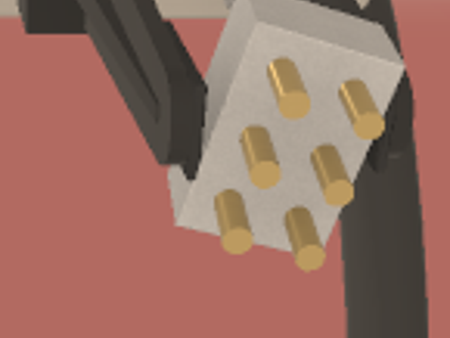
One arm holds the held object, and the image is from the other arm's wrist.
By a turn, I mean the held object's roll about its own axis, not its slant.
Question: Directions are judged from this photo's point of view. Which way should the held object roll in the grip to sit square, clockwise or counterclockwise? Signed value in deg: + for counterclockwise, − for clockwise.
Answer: 14

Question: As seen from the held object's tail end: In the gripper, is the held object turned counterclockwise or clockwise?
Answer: counterclockwise
